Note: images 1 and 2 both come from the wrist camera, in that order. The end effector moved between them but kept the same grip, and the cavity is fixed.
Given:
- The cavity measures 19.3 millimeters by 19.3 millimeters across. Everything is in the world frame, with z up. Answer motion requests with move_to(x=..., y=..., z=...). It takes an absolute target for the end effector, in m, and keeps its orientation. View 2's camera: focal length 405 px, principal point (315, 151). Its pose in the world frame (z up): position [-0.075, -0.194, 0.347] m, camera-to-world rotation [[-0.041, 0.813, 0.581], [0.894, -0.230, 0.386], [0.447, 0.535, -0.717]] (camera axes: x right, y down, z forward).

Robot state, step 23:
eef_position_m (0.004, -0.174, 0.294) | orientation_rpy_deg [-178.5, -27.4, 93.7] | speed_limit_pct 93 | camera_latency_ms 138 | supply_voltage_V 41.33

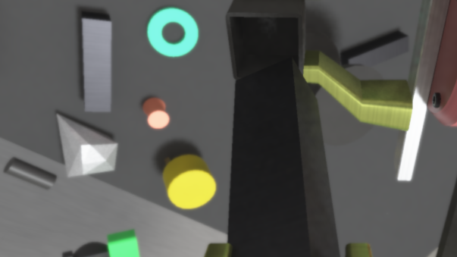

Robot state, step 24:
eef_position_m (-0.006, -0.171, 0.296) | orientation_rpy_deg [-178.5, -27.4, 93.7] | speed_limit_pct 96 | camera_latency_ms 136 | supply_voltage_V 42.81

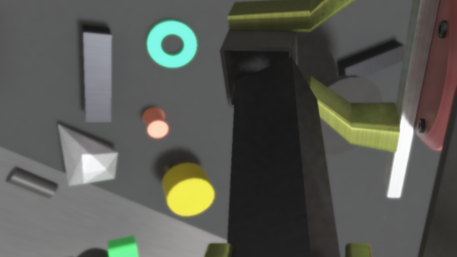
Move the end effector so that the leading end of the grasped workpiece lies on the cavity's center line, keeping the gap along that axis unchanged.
move_to(x=-0.006, y=-0.177, z=0.293)
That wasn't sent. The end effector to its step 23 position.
move_to(x=0.004, y=-0.174, z=0.294)
